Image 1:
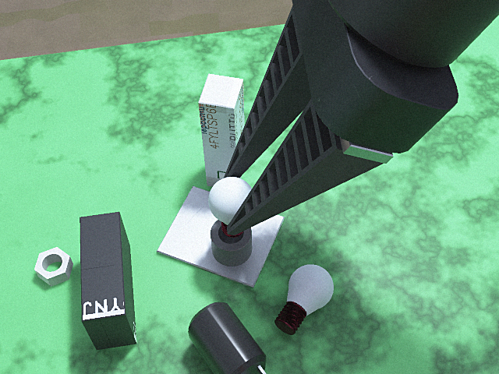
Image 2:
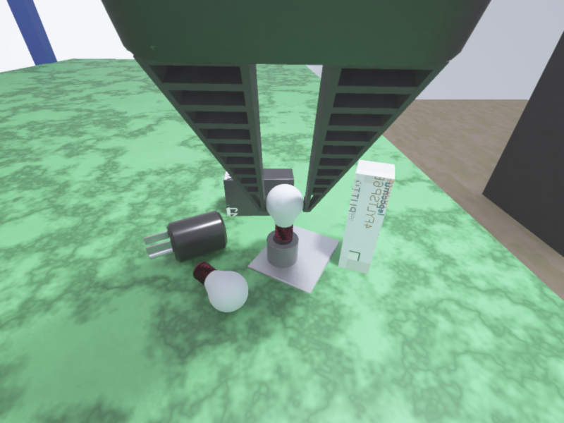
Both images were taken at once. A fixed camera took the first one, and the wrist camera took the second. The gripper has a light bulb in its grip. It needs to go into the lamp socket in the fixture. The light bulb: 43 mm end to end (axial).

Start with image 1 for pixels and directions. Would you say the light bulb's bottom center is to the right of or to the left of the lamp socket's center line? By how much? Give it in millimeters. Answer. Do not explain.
right, 1.6 mm
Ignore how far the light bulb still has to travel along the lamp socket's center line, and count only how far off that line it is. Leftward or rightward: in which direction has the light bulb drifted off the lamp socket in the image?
Rightward
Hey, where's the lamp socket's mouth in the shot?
(231, 232)
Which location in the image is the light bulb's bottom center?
(233, 228)
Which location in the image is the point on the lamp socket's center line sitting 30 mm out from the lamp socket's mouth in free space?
(229, 205)
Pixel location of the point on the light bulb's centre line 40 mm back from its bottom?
(231, 190)
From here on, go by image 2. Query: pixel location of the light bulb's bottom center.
(283, 236)
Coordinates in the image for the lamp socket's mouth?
(282, 238)
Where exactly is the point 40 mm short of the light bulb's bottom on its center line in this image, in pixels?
(285, 191)
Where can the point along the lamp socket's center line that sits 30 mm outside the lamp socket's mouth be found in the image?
(283, 206)
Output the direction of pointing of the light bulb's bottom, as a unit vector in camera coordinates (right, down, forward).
[-0.01, 0.82, 0.57]
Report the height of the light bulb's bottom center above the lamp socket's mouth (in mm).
3.5 mm
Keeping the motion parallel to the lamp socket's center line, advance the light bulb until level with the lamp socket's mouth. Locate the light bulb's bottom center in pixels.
(283, 239)
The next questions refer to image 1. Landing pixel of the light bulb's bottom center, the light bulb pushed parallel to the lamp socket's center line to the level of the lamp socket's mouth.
(233, 231)
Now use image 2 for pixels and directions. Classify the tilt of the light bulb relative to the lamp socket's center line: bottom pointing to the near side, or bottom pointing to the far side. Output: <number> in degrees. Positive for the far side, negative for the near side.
0
